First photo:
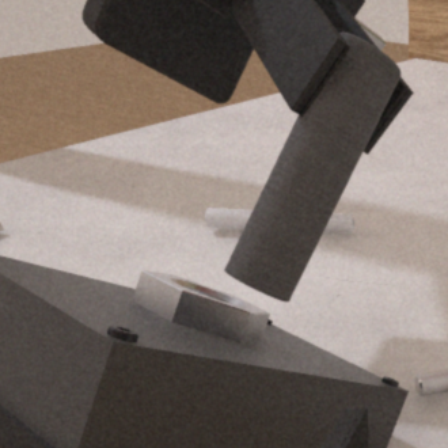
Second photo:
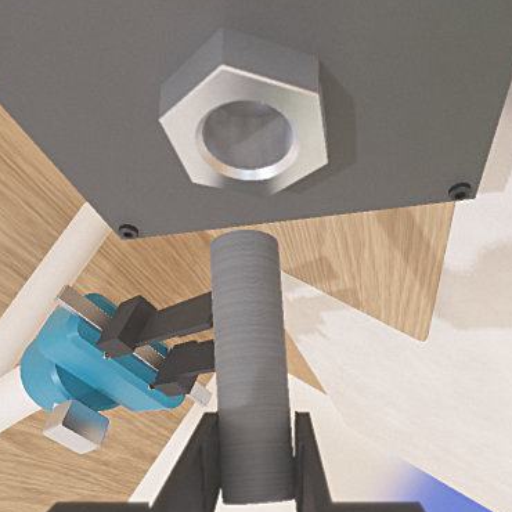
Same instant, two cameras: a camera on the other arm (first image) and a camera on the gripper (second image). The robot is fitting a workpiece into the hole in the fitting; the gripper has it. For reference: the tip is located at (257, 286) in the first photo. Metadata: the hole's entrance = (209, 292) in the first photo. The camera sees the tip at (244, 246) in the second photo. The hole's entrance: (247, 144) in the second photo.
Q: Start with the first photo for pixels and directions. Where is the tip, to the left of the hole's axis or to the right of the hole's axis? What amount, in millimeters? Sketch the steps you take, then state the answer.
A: Tip at (257, 286), hole at (209, 292)
Gap along the axis ≈ 9.2 mm
Pushed straight in, it lands at (246, 315)
Its miss has a component of 42.7 px right
Scale that way ≈ 3.42 px/mm
Offset = 42.7 / 3.42 = 12.5 mm
=> Right, 12.5 mm
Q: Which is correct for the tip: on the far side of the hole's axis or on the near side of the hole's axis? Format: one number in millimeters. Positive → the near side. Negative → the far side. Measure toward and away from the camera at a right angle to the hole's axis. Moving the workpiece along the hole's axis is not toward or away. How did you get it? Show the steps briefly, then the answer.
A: The first photo: tip at (257, 286), hole at (209, 292)
The second photo: tip at (244, 246), hole at (247, 144)
Let g be the gap along the axis, d the offset away from the first photo's camera, and s the offset to the right in the first photo
s ≈ 12.5 mm
In the first photo it looks 6.4 mm out along the axis: 0.99 g + 0.1 d = 6.4
In the second photo it looks 26.6 mm out along the axis: 0.75 g - 0.6 d + 0.29 s = 26.6
Solving: g = 9.2 mm, d = -26.8 mm
=> 26.8
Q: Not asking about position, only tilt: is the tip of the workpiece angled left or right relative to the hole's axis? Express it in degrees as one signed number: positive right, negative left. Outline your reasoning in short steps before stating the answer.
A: Tip at (257, 286)
50 mm back along its center line: (333, 129)
If it were straight, that would be at (315, 121)
The difference has a component of 19.2 px right
At about 3.68 px/mm, that's 19.2 / 3.68 = 5.2 mm
Its tail end leans asin(5.2 / 50) = 6° that way, so its tip points left
=> -6
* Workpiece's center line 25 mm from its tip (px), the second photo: (249, 329)
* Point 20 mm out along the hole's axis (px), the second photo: (246, 218)
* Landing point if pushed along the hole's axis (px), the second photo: (244, 219)
